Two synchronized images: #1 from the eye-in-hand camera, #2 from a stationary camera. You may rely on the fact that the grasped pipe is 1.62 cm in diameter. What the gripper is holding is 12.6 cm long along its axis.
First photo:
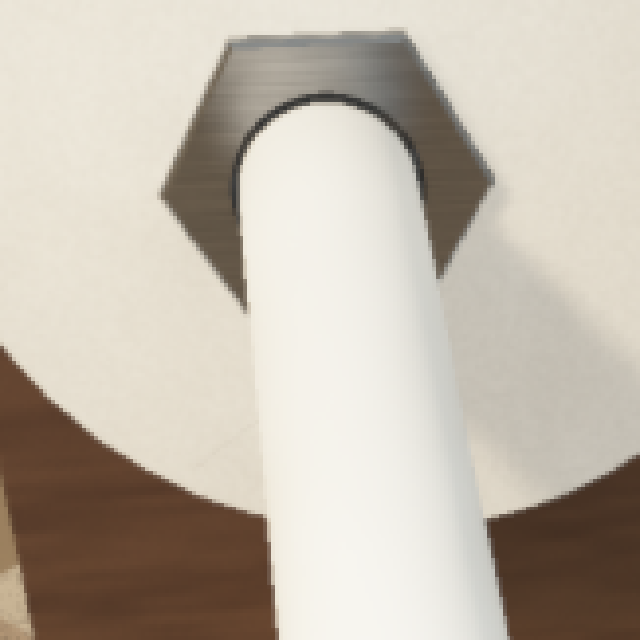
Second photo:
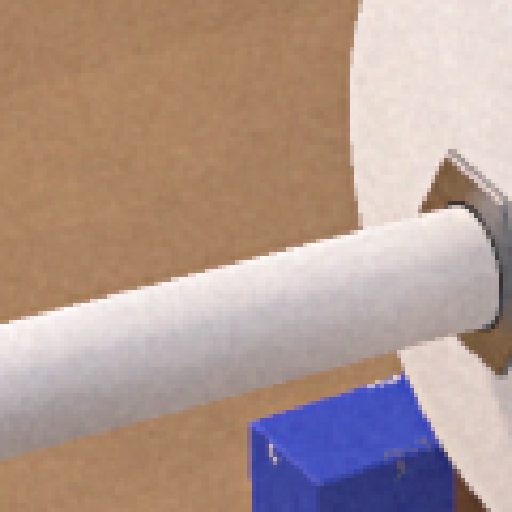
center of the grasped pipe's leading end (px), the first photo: (328, 194)
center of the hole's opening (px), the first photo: (328, 192)
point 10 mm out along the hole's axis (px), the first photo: (336, 246)
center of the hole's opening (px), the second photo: (470, 265)
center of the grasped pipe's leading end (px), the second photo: (469, 266)
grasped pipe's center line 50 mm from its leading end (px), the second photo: (125, 359)
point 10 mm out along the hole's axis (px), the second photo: (404, 283)
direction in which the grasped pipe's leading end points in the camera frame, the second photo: [0.87, -0.29, 0.41]
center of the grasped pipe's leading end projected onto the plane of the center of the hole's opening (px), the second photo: (470, 266)
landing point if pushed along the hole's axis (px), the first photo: (328, 193)
